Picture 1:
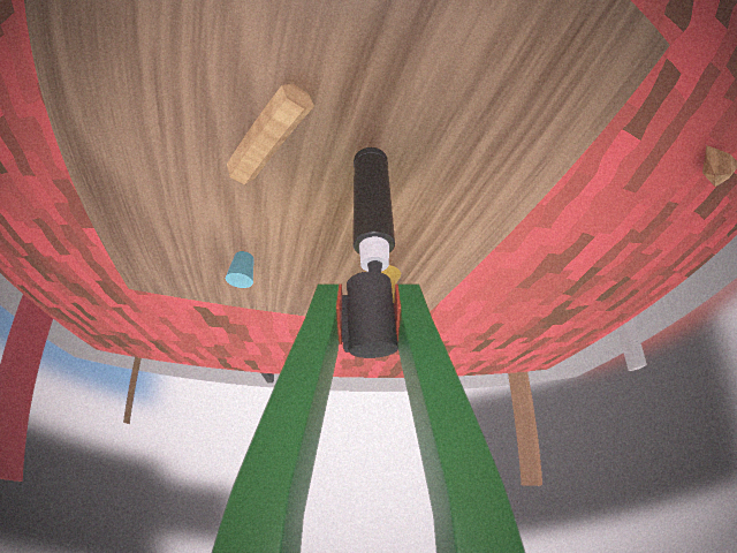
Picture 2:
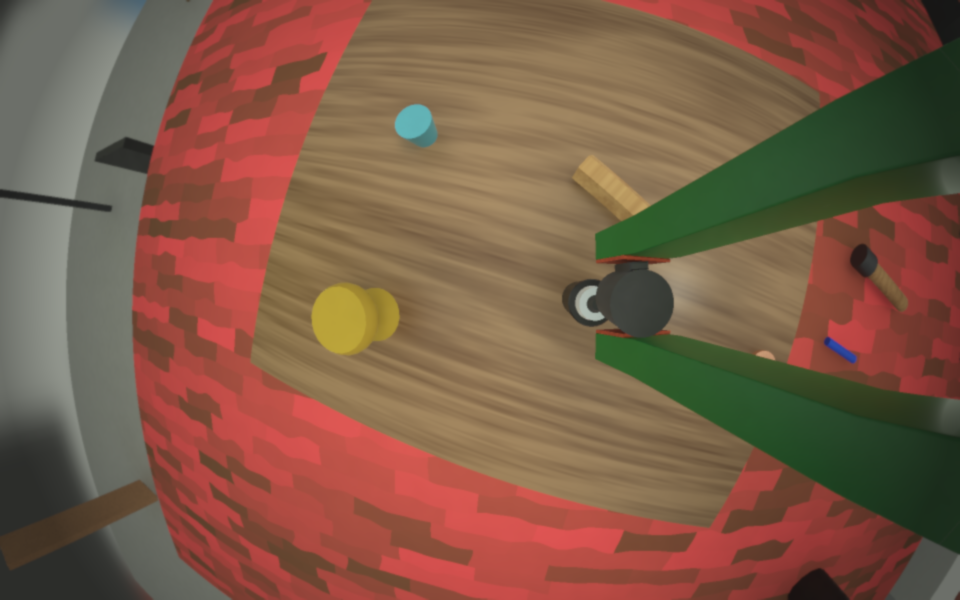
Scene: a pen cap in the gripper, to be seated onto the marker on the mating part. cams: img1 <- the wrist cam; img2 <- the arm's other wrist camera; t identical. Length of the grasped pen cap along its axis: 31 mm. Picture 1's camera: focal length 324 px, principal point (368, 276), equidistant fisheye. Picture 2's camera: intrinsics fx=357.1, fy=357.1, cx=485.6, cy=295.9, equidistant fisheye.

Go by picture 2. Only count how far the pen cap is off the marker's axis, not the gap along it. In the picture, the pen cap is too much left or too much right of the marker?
Too much right
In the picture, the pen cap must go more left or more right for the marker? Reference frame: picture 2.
More left
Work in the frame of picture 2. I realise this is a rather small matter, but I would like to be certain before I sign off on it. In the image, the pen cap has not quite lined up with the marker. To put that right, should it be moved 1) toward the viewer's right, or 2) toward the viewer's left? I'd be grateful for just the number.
2
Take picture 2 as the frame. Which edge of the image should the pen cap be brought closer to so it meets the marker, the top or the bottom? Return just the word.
bottom
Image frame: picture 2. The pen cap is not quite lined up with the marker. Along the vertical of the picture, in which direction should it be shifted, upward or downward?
Downward
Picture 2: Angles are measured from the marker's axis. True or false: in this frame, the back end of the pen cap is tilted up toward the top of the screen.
False
